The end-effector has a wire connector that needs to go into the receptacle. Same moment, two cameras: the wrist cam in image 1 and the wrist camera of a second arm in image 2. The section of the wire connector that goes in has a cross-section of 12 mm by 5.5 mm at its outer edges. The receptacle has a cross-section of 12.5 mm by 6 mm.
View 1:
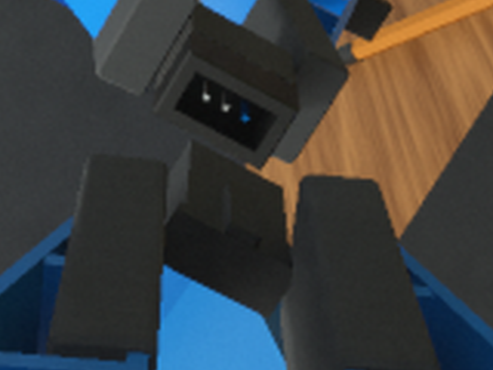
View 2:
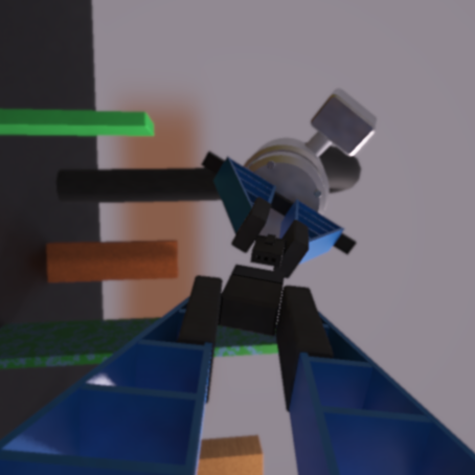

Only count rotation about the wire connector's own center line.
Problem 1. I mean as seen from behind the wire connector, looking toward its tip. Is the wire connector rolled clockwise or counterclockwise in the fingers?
clockwise

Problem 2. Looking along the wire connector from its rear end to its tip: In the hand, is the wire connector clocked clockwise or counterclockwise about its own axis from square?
clockwise

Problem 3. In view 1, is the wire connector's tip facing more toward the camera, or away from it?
away
